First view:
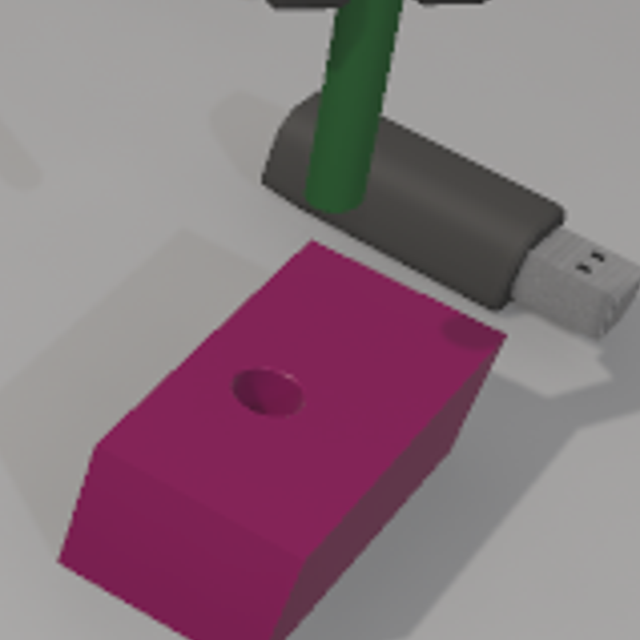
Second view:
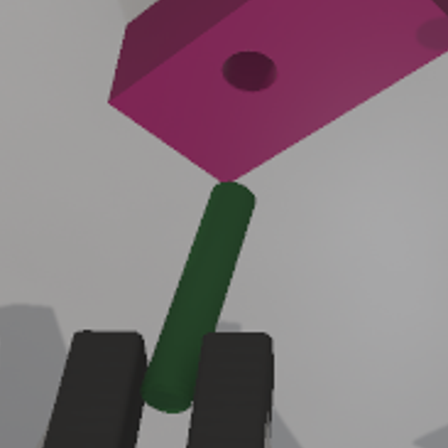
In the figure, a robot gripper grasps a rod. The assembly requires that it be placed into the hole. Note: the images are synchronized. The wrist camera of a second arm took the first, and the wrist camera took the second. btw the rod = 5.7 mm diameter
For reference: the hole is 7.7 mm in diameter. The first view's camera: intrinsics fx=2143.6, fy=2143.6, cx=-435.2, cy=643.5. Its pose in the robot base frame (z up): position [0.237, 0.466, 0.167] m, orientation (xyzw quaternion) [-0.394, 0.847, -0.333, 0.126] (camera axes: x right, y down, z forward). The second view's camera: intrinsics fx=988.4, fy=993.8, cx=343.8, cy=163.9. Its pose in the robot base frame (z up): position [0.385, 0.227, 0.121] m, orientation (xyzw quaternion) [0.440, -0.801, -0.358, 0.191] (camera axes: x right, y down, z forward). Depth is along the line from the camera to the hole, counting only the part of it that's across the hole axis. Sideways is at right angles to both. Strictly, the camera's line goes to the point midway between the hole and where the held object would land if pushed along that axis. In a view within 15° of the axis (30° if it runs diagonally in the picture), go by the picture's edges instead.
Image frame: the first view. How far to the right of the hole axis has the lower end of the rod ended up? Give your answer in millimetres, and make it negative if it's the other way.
-1

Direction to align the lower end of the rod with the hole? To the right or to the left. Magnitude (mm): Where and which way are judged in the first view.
1 mm right

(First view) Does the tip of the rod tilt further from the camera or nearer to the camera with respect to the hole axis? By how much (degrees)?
5.6 degrees further

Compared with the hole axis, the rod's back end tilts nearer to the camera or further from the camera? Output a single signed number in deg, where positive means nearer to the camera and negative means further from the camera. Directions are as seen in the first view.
5.6

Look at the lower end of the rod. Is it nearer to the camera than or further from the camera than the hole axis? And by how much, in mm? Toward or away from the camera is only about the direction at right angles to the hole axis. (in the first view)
1 mm further

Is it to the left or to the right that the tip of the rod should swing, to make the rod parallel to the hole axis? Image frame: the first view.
left
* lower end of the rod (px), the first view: (333, 198)
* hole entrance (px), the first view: (268, 391)
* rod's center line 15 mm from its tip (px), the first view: (357, 70)
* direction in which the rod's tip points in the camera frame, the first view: [0.12, 0.64, 0.76]
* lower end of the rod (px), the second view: (234, 193)
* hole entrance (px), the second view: (250, 72)
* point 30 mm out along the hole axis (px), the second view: (232, 240)
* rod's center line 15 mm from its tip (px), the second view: (201, 292)
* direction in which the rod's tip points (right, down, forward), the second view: [0.18, -0.73, 0.66]
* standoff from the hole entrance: 24 mm
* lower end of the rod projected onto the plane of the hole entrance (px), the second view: (249, 63)
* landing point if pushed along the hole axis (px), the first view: (262, 381)

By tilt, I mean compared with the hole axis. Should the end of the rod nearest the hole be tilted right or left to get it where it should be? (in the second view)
left
